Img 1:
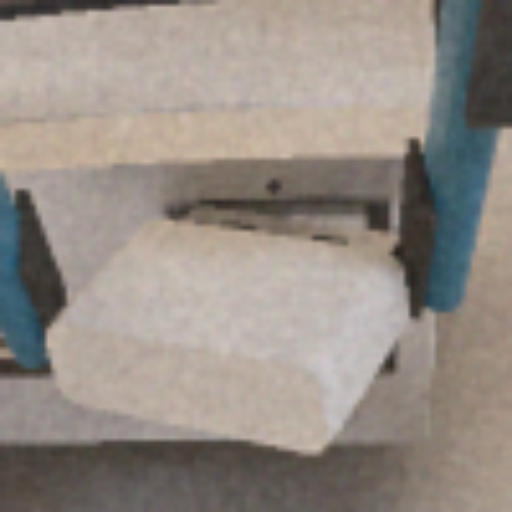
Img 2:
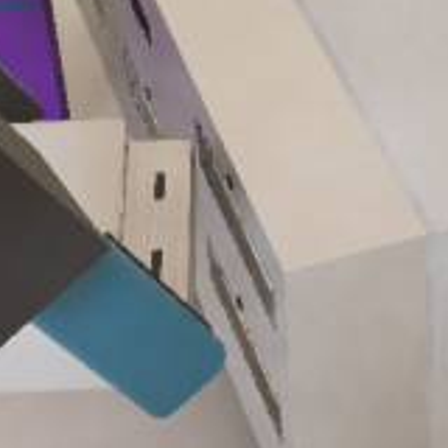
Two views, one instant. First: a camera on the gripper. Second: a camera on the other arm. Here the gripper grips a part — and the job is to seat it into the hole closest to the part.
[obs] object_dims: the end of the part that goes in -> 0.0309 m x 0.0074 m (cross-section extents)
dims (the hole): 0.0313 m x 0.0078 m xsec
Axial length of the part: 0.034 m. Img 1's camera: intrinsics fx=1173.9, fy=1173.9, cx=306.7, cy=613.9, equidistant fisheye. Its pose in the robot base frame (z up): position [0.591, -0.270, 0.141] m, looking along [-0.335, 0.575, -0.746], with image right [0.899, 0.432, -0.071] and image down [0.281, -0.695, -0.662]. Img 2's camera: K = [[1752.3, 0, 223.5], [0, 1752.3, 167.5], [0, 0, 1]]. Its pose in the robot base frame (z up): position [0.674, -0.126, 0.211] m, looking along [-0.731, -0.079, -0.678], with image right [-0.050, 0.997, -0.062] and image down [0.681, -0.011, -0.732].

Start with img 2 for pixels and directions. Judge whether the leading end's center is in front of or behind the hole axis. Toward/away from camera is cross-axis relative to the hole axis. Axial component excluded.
In front

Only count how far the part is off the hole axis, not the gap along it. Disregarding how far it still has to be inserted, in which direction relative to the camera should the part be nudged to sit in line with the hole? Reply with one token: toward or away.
away

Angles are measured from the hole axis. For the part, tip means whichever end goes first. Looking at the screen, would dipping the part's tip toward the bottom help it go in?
No

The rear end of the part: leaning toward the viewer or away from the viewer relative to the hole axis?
Away

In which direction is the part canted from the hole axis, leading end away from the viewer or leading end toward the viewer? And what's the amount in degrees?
Toward, 12°

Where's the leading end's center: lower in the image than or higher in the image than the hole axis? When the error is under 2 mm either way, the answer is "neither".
neither

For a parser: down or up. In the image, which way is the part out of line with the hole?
down

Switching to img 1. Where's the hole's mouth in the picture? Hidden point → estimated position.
(278, 227)

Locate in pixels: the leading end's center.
(297, 241)

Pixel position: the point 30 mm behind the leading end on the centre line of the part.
(197, 365)

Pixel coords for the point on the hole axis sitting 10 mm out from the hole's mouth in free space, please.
(269, 263)

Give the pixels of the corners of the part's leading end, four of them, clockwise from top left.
(193, 205), (404, 234), (405, 281), (200, 249)

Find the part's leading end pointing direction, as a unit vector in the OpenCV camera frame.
[0.39, -0.71, 0.59]

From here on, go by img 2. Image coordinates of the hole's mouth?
(234, 220)

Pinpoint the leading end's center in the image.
(193, 244)

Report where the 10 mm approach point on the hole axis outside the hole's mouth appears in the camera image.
(157, 240)

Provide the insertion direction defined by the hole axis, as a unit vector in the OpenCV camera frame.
[0.95, -0.24, 0.18]

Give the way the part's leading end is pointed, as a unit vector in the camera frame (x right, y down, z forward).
[1.00, -0.04, -0.04]

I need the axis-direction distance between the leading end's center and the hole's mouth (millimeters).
6.2 mm

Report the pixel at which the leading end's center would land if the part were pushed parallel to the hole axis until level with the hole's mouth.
(241, 231)

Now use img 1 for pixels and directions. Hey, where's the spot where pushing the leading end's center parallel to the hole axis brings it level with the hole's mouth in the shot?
(301, 219)

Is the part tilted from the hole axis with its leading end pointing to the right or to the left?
Right
